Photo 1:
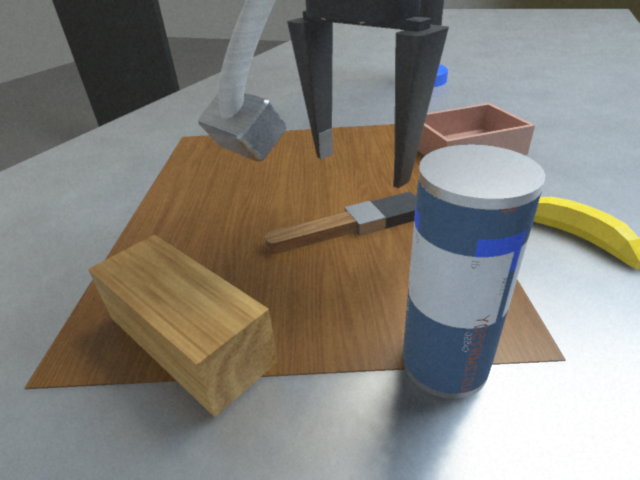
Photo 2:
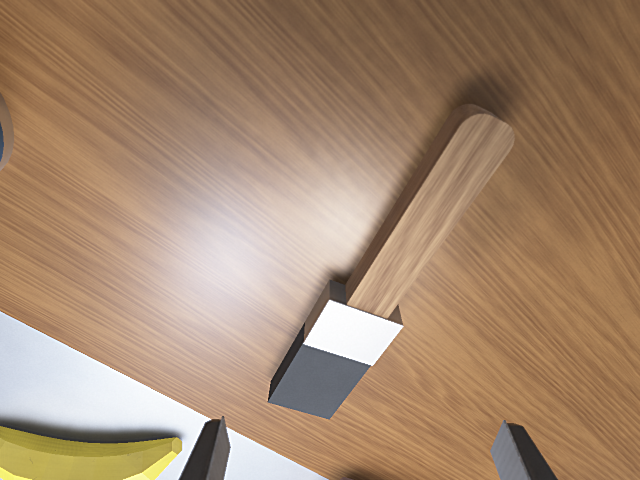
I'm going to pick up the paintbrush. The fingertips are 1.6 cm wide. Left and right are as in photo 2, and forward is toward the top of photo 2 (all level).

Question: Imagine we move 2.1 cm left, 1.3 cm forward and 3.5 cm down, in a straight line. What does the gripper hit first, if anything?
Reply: Nothing

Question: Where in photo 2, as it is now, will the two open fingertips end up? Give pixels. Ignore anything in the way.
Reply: (184, 317) and (408, 320)

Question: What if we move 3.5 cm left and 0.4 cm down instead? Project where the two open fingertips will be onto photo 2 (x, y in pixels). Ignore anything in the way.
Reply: (119, 417) and (377, 420)

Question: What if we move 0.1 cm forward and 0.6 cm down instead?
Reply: (231, 410) and (489, 413)

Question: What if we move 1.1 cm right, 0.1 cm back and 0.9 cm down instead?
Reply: (267, 407) and (518, 411)

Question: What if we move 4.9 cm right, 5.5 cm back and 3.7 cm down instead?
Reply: (367, 424) and (544, 427)
